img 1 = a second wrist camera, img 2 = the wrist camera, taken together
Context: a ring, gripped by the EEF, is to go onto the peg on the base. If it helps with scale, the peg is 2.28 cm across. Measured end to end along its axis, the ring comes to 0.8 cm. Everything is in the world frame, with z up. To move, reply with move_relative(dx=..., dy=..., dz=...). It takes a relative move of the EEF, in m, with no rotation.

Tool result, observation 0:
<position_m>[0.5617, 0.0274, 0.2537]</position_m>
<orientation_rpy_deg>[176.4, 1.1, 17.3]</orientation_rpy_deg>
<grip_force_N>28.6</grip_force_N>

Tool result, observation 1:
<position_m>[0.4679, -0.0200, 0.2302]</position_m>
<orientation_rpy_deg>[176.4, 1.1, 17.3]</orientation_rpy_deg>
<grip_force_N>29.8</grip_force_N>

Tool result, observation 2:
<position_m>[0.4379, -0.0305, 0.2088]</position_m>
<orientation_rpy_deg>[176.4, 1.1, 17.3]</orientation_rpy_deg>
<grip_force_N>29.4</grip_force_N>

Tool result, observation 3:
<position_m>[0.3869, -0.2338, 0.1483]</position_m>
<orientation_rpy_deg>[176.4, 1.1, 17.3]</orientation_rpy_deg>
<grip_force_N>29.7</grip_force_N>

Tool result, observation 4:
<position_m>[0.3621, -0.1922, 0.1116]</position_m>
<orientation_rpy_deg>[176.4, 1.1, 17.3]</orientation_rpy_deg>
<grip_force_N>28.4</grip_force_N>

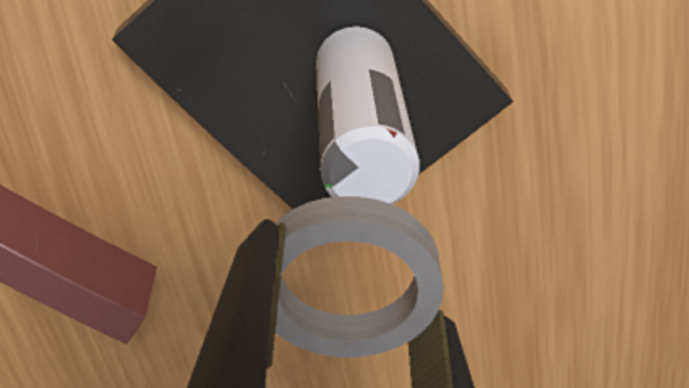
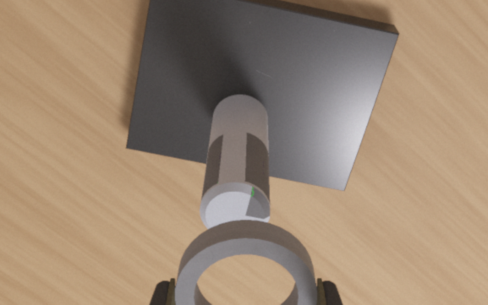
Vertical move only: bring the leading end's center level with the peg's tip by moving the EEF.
move_relative(dx=0.0000, dy=0.0000, dz=-0.0314)
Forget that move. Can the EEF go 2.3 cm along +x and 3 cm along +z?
move_relative(dx=0.0230, dy=0.0000, dz=0.0300)
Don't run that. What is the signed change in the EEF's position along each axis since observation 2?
[-0.0758, -0.1617, -0.0972]
